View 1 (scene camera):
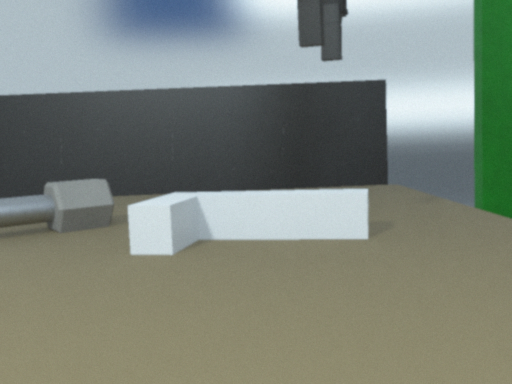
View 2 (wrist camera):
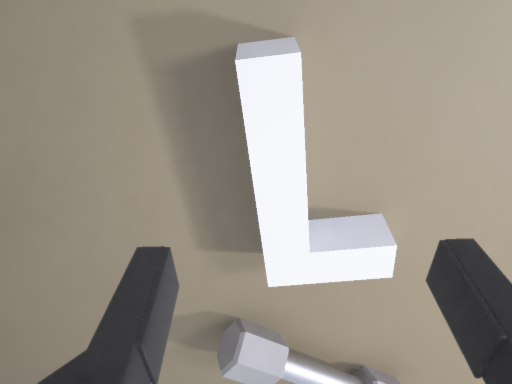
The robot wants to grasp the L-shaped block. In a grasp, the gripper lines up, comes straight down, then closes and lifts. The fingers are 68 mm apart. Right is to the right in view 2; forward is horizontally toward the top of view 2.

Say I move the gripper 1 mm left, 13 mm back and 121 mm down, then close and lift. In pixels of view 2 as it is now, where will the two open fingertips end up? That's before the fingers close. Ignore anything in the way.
[216, 124] and [336, 120]

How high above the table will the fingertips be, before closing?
12 mm

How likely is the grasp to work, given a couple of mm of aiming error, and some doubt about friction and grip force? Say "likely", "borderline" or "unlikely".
likely

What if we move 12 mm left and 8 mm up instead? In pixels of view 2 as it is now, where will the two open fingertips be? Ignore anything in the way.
[120, 290] and [395, 284]

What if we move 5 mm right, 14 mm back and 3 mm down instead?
[199, 291] and [429, 286]
